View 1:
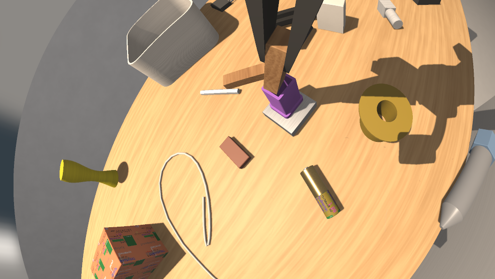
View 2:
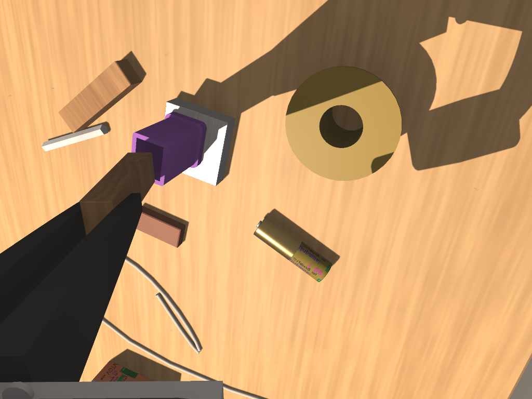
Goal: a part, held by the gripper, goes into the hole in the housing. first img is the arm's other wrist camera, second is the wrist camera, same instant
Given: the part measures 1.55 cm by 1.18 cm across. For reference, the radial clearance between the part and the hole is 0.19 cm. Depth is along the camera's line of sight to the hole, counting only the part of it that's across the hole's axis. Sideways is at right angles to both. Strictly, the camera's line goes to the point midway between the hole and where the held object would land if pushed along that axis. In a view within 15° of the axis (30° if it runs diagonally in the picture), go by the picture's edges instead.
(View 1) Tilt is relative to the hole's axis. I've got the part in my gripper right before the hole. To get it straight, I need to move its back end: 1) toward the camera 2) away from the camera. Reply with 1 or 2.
2

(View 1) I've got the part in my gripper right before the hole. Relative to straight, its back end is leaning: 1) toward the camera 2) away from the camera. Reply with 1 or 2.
1

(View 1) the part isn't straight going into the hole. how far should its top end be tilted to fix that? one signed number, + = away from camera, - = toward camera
+14°

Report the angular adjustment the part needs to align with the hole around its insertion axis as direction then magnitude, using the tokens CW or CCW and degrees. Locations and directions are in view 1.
CW 14

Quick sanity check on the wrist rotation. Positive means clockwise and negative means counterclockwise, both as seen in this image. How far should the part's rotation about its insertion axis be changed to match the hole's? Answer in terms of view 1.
14°

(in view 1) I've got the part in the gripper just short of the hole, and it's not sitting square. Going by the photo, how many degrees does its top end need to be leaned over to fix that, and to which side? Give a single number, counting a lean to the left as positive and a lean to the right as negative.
15°

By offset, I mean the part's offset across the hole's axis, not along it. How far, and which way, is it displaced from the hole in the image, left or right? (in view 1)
3.3 mm left

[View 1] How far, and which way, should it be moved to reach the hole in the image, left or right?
3.3 mm right
